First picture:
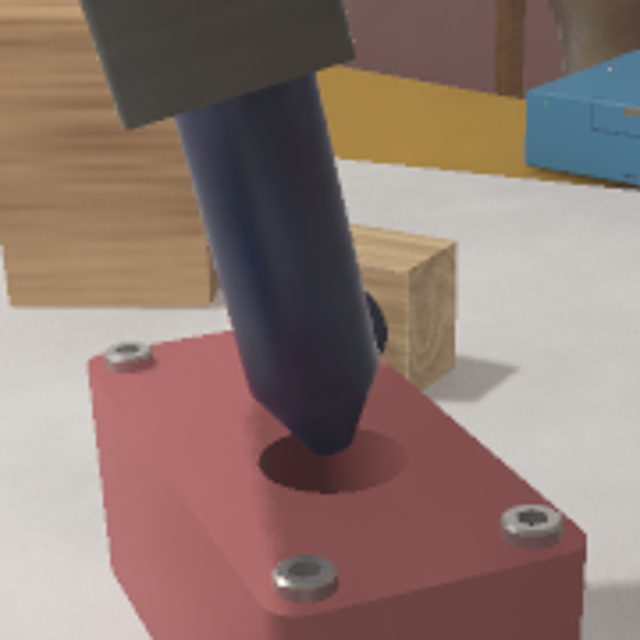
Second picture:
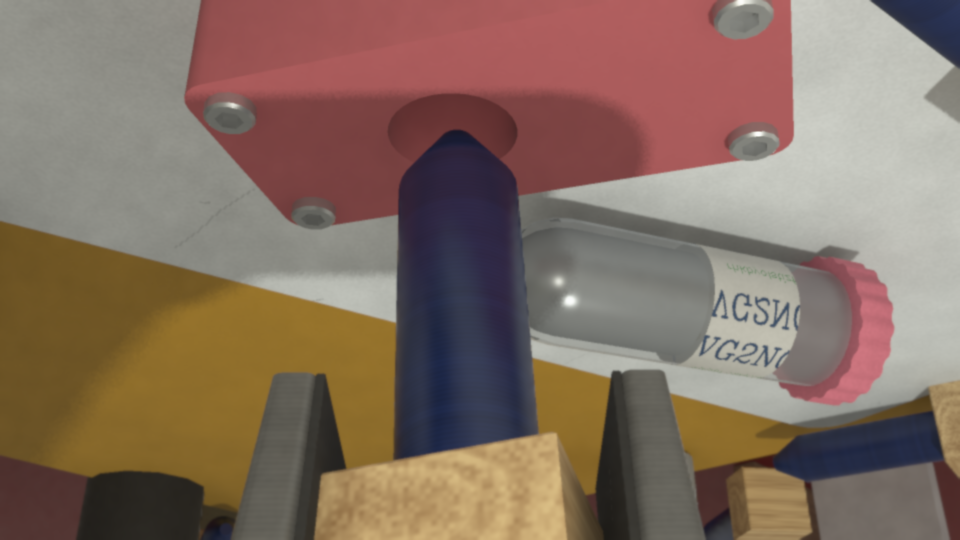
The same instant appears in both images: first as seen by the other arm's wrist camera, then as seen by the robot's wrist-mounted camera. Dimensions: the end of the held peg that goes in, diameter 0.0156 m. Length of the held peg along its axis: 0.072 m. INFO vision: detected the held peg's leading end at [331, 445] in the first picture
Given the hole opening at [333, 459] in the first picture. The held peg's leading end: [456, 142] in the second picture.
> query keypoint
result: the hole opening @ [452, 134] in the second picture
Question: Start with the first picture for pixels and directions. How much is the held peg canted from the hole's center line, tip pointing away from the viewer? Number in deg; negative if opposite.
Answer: -1
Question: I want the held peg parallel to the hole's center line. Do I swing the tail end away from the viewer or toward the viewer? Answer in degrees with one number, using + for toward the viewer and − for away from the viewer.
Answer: 1
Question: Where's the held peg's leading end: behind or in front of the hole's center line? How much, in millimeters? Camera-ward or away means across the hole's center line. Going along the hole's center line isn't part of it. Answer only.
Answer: 0.5 mm behind
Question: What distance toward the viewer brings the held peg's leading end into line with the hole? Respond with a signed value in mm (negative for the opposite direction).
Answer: 0.5
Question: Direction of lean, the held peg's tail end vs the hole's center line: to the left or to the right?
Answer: Left
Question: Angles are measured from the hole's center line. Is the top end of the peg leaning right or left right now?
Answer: Left
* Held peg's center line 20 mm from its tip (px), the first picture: [292, 286]
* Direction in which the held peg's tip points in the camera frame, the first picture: [0.23, 0.83, 0.51]
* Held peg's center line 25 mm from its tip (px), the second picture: [461, 285]
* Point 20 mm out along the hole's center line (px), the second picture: [451, 261]
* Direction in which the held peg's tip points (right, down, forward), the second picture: [-0.04, -0.77, 0.63]
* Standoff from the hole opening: 1.5 mm
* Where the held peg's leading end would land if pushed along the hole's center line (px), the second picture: [456, 133]
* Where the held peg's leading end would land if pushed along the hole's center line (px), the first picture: [332, 457]
